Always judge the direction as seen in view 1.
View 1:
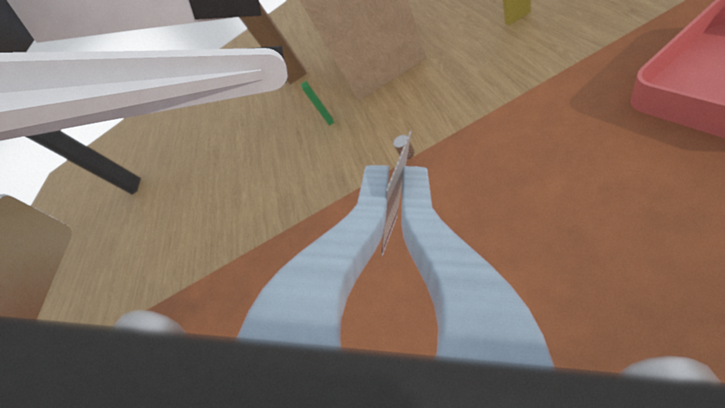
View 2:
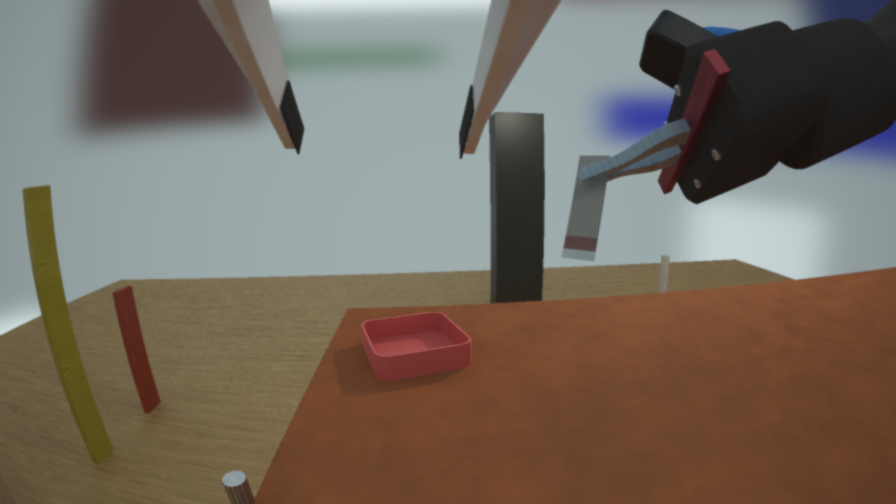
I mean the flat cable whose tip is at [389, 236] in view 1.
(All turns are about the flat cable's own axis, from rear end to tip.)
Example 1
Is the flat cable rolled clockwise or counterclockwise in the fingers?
Clockwise
